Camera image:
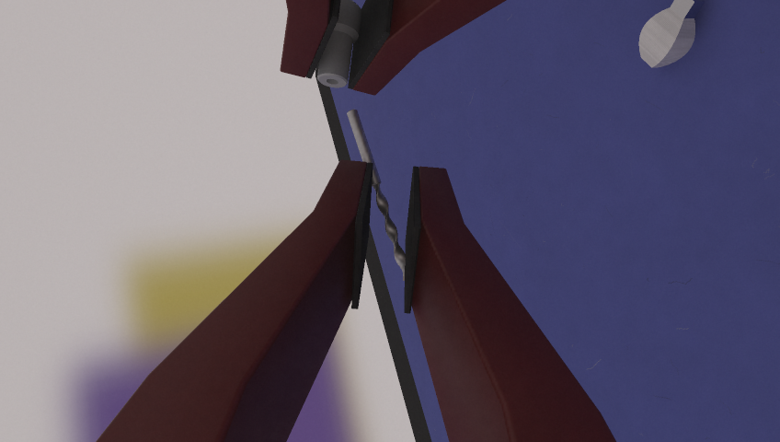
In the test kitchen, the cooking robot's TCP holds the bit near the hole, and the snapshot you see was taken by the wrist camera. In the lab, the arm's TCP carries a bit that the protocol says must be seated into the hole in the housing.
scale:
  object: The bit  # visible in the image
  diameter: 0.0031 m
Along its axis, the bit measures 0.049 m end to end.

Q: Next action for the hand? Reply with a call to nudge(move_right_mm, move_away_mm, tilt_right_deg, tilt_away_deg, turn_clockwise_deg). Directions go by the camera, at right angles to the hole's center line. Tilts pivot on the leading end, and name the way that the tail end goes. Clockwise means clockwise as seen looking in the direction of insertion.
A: nudge(-6.5, 3.2, -25, 2, 0)
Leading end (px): (351, 111)
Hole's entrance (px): (332, 81)
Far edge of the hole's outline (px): (332, 84)
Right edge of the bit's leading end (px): (356, 109)
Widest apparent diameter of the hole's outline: 12 px
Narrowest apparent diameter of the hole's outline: 5 px
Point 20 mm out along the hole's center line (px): (323, 148)
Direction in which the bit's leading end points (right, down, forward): [-0.31, -0.94, 0.11]
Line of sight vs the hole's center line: 66.1 degrees
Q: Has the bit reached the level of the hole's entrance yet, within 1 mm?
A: No
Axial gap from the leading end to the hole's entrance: 9.1 mm
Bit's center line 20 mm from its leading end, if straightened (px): (342, 180)
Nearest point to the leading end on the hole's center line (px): (328, 111)
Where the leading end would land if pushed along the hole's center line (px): (355, 80)
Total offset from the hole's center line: 7.3 mm
